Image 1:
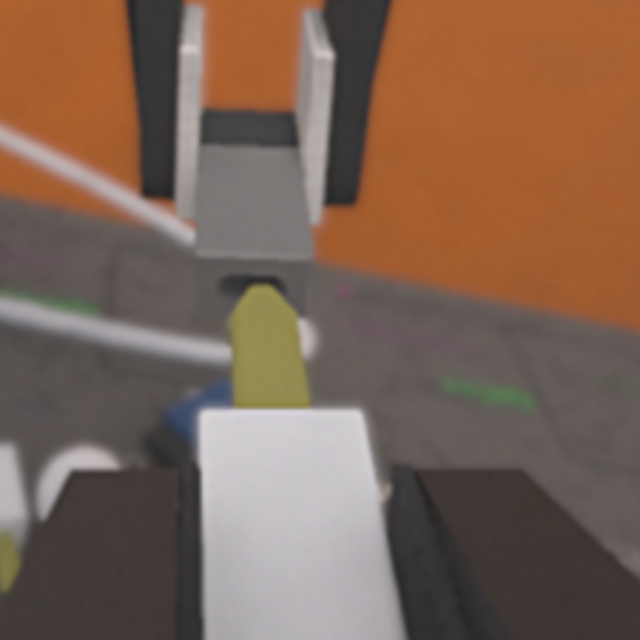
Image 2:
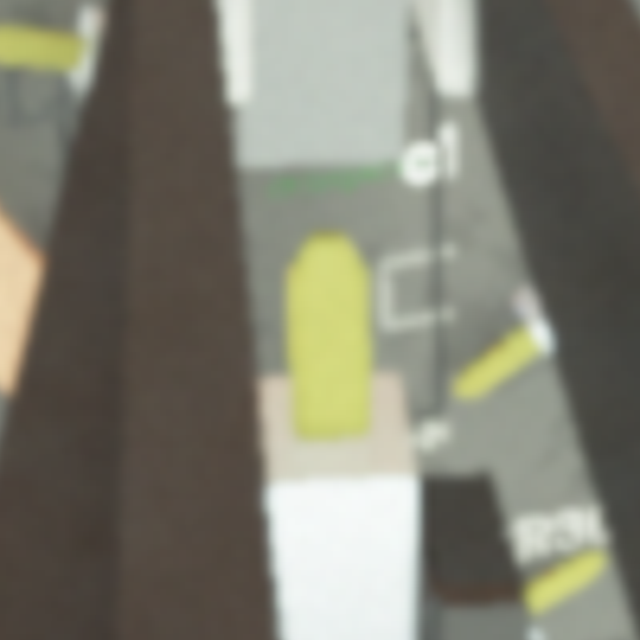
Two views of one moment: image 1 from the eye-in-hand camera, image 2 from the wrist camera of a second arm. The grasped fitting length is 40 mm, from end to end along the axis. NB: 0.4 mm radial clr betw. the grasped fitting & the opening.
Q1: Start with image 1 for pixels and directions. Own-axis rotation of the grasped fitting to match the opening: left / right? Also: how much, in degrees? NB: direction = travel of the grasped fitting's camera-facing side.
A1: Right, 1°

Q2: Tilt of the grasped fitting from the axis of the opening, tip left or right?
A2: Left

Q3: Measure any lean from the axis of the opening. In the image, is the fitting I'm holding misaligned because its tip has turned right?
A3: No

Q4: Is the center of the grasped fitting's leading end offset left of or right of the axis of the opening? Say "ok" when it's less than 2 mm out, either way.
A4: ok

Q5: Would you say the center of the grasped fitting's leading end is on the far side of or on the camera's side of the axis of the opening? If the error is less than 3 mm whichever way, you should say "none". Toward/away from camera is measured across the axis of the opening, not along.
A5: Camera's side

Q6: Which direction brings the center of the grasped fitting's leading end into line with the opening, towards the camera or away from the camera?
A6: Away
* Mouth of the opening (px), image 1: (252, 289)
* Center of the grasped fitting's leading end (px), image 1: (261, 290)
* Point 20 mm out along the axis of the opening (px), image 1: (259, 479)
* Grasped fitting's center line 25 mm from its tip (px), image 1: (288, 581)
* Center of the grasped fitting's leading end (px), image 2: (326, 235)
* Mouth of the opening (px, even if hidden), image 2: (315, 133)
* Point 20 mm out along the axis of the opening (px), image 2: (312, 368)
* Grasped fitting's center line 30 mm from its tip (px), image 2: (334, 566)
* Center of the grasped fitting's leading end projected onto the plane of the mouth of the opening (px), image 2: (327, 170)
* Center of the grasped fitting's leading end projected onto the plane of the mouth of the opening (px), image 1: (259, 251)

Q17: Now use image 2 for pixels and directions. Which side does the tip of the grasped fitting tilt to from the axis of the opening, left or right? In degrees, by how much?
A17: Left, 2°

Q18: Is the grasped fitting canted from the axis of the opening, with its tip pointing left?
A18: Yes

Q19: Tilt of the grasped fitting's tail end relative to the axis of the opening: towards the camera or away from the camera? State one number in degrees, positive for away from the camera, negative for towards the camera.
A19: 1
